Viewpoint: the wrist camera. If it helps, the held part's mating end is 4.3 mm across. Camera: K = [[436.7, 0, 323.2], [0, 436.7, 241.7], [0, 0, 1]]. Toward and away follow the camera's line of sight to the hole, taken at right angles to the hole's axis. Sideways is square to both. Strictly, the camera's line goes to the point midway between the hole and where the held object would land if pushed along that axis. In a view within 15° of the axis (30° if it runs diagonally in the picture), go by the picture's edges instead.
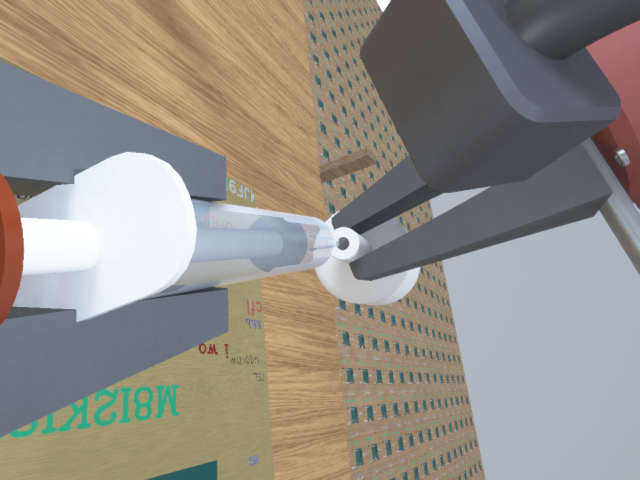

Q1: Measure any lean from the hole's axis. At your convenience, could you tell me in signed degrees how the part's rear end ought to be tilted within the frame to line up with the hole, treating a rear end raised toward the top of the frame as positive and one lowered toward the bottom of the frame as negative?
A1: +8°
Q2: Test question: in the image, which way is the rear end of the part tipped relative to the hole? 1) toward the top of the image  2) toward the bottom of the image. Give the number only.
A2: 2
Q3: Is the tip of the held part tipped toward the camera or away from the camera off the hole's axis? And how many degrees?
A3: away, 4 degrees
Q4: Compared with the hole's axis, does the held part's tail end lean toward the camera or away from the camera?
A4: toward
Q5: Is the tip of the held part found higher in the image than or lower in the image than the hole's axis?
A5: lower
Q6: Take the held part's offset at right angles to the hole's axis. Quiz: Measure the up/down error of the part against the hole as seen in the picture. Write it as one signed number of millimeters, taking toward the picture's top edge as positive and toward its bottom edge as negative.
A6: -1.1 mm
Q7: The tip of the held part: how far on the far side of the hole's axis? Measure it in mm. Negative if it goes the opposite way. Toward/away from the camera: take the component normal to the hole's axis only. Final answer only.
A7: 0.0
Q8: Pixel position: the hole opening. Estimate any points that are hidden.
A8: [342, 243]
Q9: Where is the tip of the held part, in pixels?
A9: [334, 242]
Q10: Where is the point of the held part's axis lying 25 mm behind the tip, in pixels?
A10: [307, 242]
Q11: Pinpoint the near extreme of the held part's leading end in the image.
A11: [338, 244]
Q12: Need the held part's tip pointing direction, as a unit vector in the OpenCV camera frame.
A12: [0.32, 0.00, 0.95]
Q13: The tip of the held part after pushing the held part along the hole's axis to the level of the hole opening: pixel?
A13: [341, 246]
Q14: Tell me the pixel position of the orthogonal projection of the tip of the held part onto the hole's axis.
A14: [335, 239]
